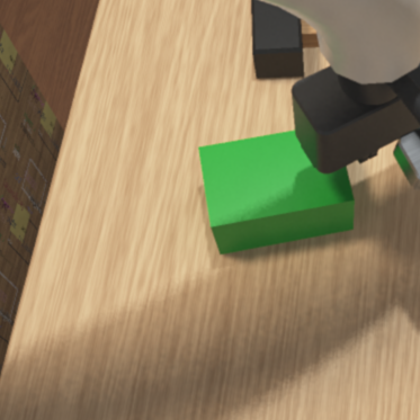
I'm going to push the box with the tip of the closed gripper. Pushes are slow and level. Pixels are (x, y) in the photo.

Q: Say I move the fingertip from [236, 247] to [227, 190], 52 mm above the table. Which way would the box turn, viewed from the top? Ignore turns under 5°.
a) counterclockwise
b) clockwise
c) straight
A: b
